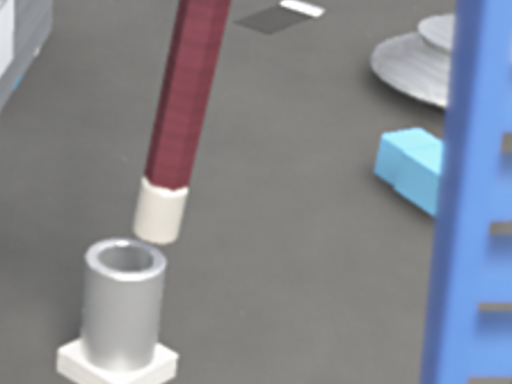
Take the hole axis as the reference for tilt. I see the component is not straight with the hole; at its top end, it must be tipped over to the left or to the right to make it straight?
It must be tipped to the left.
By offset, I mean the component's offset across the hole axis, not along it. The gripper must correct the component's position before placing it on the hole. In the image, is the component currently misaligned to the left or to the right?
To the right
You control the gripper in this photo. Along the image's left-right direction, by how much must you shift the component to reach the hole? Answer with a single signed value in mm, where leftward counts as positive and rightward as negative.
+6 mm
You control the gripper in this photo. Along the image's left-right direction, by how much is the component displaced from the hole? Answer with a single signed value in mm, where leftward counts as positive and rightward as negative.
-6 mm
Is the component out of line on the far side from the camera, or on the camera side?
On the camera side, 4 mm.
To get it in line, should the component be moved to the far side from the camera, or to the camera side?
To the far side from the camera, 4 mm.
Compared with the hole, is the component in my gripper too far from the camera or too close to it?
It's too close to the camera.
